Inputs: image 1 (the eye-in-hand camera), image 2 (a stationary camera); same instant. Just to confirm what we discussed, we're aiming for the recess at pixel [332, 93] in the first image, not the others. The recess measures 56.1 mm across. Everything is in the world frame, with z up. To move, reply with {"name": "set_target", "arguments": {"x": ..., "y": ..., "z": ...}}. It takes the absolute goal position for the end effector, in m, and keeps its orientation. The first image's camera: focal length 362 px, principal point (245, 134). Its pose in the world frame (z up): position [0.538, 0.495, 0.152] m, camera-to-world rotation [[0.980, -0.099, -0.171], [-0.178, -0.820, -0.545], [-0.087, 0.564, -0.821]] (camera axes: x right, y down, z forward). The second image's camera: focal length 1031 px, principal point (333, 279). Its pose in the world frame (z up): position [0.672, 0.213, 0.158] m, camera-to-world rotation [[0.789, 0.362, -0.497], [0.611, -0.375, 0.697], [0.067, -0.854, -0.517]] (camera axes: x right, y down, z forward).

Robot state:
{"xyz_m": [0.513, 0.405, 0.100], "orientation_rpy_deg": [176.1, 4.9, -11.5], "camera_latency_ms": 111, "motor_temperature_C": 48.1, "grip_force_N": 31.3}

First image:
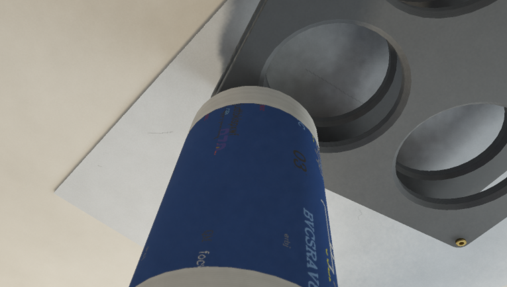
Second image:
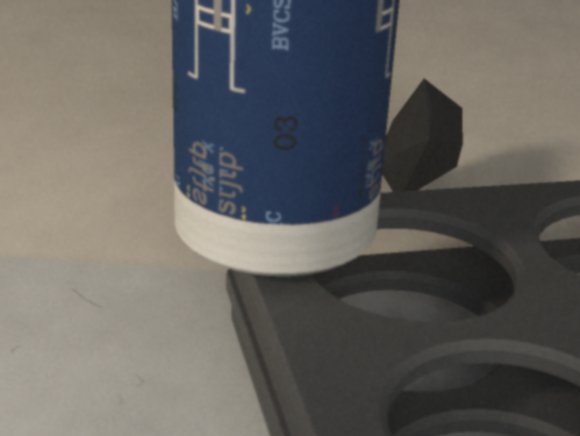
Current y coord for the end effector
0.405 m

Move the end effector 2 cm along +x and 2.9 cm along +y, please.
{"name": "set_target", "arguments": {"x": 0.533, "y": 0.434, "z": 0.100}}
